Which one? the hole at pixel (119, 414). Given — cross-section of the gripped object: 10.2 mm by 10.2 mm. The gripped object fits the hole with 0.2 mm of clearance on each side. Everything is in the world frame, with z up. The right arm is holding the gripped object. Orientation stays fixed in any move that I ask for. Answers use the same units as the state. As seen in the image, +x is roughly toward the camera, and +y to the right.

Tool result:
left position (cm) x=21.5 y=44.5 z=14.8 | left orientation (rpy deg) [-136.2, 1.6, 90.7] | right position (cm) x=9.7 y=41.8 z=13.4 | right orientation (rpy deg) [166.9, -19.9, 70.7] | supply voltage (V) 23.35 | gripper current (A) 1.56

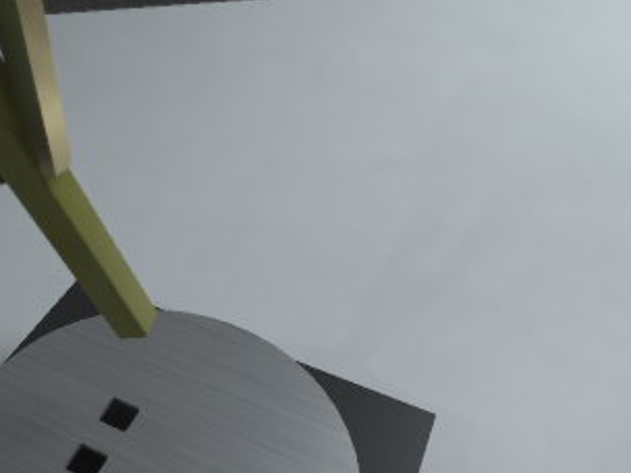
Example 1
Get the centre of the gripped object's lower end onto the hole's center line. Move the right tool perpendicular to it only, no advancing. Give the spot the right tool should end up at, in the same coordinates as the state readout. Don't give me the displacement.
x=10.9 y=41.2 z=13.4
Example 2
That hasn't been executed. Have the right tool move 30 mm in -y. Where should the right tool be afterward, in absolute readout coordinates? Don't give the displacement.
x=9.7 y=38.8 z=13.4
